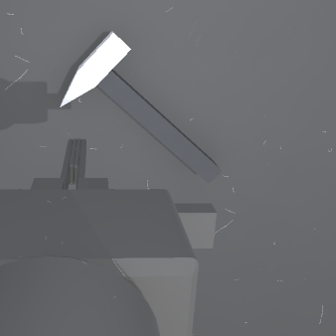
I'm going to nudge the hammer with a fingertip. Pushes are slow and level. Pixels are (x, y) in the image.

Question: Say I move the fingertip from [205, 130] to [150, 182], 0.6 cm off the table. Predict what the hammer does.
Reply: It slides, and turns clockwise by about 30° (seen from above).
